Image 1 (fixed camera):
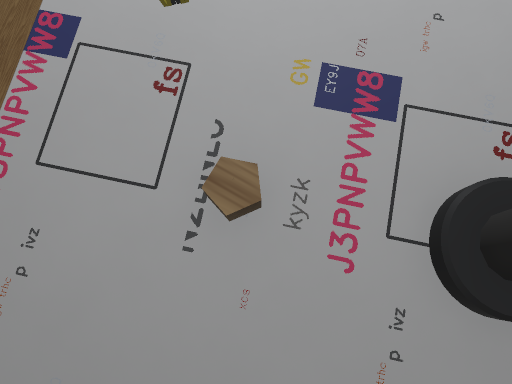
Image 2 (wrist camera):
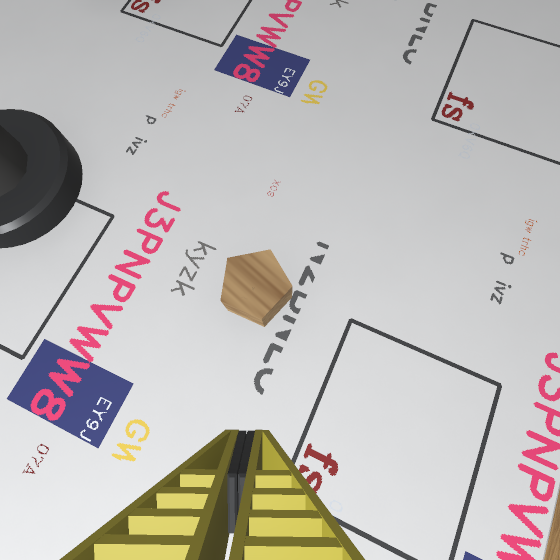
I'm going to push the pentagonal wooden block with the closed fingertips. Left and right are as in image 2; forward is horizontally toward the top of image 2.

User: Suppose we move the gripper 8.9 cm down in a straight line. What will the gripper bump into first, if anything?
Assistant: Nothing
